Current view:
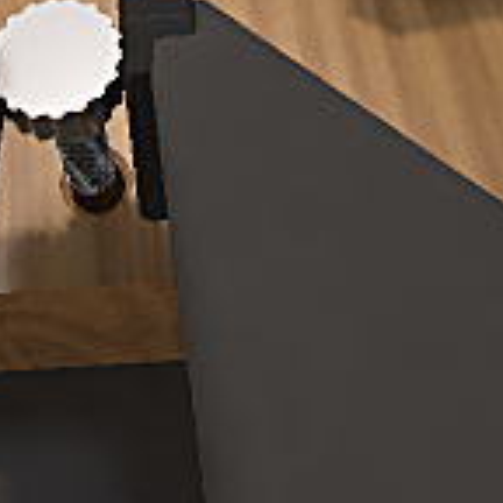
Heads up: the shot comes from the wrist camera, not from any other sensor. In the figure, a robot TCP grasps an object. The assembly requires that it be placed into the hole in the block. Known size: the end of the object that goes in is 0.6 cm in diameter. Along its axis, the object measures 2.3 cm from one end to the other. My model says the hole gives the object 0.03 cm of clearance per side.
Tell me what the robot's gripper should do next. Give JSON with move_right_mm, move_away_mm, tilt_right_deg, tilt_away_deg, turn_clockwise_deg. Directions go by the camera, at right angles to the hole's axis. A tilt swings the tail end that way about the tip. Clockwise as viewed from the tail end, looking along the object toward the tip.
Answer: {"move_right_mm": 0.0, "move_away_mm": 0.0, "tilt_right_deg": -2, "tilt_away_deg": -2, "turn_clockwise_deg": 0}
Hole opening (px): [96, 181]
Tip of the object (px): [91, 171]
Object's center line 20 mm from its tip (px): [58, 70]
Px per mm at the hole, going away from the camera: 8.1
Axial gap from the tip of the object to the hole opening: 3 mm
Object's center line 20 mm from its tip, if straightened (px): [54, 77]
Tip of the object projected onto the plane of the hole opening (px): [96, 181]
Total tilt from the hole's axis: 3°
